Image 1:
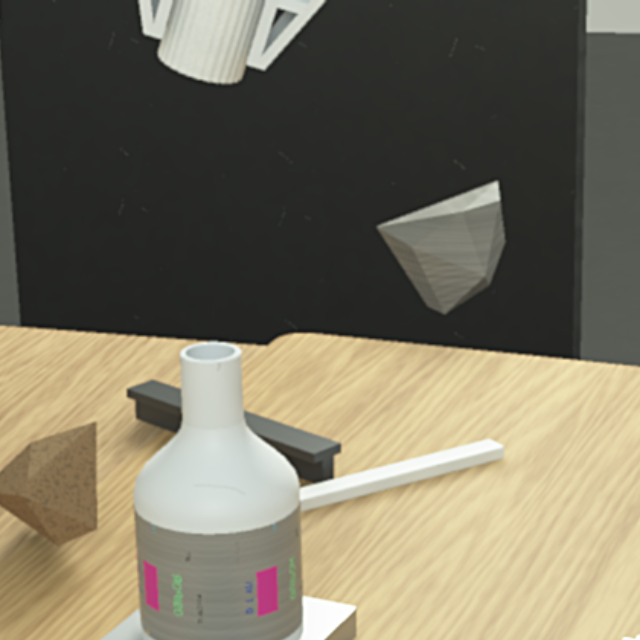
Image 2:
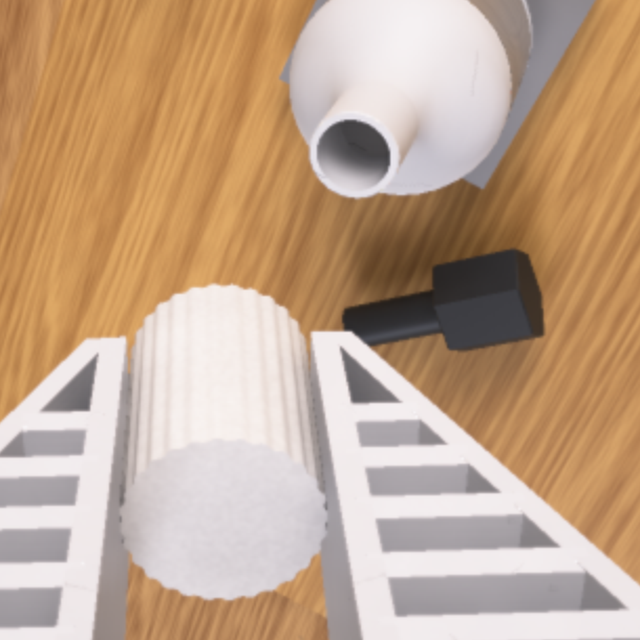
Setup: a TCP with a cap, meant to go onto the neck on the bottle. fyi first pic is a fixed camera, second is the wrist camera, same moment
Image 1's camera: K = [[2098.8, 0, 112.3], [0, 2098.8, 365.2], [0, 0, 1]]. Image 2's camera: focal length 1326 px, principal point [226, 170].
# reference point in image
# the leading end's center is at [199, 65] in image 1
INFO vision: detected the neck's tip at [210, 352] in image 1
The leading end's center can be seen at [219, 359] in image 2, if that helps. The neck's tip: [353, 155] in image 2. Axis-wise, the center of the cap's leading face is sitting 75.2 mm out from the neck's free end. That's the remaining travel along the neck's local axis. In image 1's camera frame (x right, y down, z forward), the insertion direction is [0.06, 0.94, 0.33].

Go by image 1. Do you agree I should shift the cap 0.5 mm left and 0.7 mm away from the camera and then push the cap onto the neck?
Not yet. That move goes the wrong way. Swing the cap's rear end 18° left and 7° away from the camera, pivoting on its leading end. Shift the cap 0.5 mm left and 0.7 mm towards the camera. Then push it straight on.
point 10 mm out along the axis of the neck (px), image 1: [208, 315]
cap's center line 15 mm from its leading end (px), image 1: [216, 8]
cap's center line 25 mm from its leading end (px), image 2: [223, 496]
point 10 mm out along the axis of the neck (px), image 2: [339, 176]
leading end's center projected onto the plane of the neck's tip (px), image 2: [355, 151]
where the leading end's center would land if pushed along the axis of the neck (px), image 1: [212, 351]
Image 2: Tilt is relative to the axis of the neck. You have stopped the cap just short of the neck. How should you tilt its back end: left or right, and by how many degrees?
Left, 19°
